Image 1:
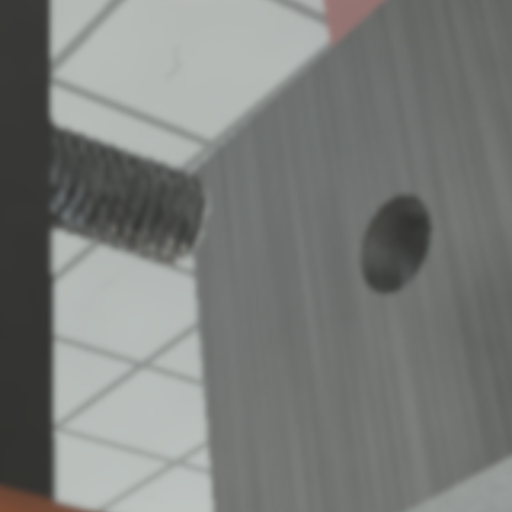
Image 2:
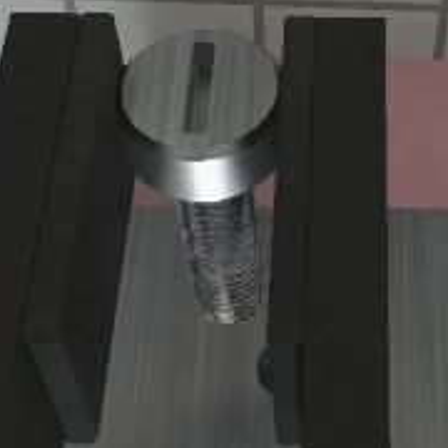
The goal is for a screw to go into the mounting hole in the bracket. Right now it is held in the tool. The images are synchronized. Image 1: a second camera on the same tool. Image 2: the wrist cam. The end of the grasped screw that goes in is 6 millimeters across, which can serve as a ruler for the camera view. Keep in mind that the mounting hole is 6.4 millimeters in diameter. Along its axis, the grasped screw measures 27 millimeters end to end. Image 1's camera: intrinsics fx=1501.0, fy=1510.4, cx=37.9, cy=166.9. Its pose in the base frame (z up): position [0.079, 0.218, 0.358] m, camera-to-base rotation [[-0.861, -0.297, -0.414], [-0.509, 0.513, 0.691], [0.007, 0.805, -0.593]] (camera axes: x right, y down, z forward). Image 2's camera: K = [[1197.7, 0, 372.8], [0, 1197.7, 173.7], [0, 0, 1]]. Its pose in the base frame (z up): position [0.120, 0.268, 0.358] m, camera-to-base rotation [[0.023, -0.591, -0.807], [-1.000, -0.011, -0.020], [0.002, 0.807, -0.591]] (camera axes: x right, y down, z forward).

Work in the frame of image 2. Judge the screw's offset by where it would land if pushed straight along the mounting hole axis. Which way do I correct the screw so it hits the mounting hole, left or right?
right
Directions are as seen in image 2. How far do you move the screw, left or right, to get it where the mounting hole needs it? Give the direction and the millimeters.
5 mm right
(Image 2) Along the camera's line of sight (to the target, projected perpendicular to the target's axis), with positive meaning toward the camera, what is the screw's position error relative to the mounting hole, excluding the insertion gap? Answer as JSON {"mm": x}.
{"mm": -1}
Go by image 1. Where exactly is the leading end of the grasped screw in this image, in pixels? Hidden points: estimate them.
(184, 221)
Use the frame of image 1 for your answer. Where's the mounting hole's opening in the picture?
(394, 243)
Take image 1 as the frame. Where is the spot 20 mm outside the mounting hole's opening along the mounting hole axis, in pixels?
(124, 145)
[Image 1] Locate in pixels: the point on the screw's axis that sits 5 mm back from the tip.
(114, 197)
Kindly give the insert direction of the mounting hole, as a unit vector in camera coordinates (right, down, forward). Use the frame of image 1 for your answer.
[0.86, 0.30, 0.41]
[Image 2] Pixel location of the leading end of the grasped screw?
(230, 295)
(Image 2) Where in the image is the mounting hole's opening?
(291, 367)
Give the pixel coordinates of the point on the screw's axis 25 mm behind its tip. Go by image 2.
(202, 105)
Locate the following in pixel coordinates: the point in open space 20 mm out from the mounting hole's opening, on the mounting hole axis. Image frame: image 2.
(282, 250)
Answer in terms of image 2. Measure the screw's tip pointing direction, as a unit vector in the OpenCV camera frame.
[-0.02, 0.59, 0.81]
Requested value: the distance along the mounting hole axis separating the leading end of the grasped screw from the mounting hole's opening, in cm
1.3 cm
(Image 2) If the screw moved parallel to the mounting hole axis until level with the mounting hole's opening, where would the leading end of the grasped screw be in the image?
(240, 365)
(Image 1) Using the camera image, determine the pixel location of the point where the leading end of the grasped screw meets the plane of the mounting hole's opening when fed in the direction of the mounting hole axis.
(345, 277)
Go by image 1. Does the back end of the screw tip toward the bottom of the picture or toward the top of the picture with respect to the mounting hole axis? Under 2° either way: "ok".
ok
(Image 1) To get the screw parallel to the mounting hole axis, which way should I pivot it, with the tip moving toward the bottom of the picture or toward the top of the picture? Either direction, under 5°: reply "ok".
ok
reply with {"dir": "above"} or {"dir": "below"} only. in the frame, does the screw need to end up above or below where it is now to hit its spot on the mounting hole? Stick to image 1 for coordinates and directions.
{"dir": "above"}
